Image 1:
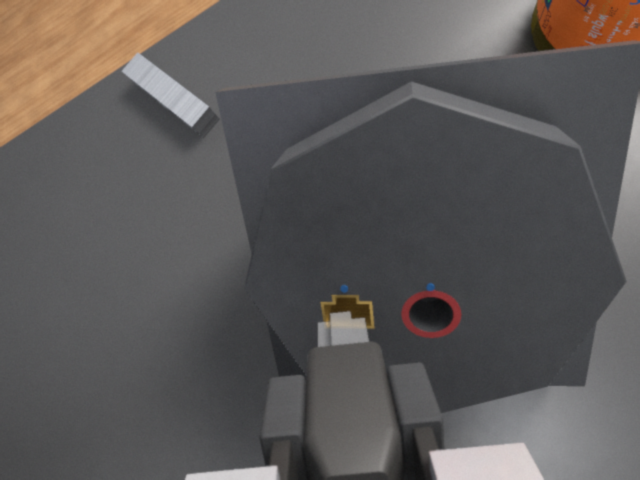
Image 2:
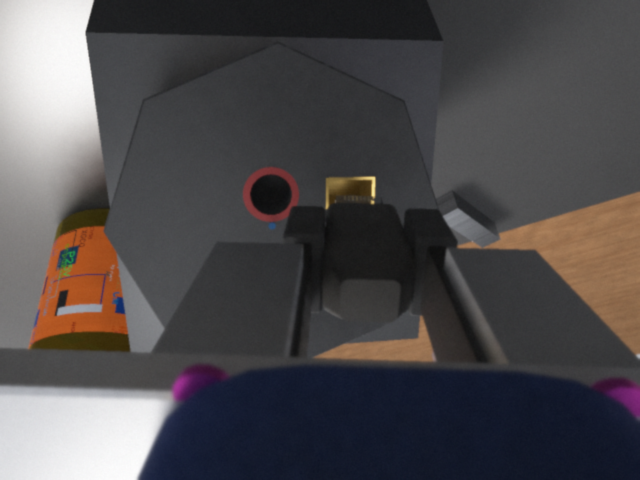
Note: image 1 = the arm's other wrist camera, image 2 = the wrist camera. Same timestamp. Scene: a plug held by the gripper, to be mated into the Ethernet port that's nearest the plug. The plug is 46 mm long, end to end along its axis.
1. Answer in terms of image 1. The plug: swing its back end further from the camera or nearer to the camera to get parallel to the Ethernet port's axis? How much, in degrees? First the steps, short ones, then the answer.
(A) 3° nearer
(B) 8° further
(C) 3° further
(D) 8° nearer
If it were straight, the plug would be seen about 40° from end-on
It's seen about 32° from end-on
Its back end leans 40 - 32 = 8° nearer to the camera, so its tip points further from the camera
So: B
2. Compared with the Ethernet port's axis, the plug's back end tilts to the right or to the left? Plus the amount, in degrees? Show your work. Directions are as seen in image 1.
Tip at (342, 331)
30 mm back along its center line: (350, 418)
If it were straight, that would be at (324, 430)
The difference has a component of 23.5 px to the right
At about 5.3 px/mm, that's 23.5 / 5.3 = 4.4 mm
Its back end leans asin(4.4 / 30) = 8° that way, so its tip points to the left
So: Right, 8°
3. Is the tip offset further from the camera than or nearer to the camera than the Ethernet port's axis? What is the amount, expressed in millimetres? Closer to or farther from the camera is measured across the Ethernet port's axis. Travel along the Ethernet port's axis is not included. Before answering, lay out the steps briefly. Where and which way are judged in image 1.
Image 1: tip at (342, 331), Ethernet port at (347, 315)
Image 2: tip at (357, 207), Ethernet port at (350, 192)
Let g be the gap along the axis, d the offset away from image 1's camera, and s the offset to the right in image 1
s ≈ -0.6 mm
In image 1 it looks 4.1 mm out along the axis: 0.61 g + 0.79 d = 4.1
In image 2 it looks 4.1 mm out along the axis: 0.3 g - 0.49 d - 0.82 s = 4.1
Solving: g = 9.1 mm, d = -1.8 mm
So: Nearer, 1.8 mm
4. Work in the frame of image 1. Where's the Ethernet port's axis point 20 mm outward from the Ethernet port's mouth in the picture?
(338, 367)
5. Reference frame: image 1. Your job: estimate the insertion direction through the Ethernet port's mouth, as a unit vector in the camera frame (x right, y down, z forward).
[0.16, -0.46, 0.87]
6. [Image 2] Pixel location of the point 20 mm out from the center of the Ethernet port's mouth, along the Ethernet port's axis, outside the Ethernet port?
(368, 210)
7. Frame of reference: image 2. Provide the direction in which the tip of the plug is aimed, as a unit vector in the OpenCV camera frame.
[0.03, -0.41, 0.91]
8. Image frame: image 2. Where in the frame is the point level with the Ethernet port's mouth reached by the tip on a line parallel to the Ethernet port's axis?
(350, 199)
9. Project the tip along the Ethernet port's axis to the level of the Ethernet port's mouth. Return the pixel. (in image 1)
(346, 309)
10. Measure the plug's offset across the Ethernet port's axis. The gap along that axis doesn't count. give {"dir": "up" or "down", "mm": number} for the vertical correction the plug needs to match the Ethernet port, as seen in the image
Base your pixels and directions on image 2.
{"dir": "up", "mm": 1.9}
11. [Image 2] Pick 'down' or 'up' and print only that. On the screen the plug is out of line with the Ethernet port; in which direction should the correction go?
up
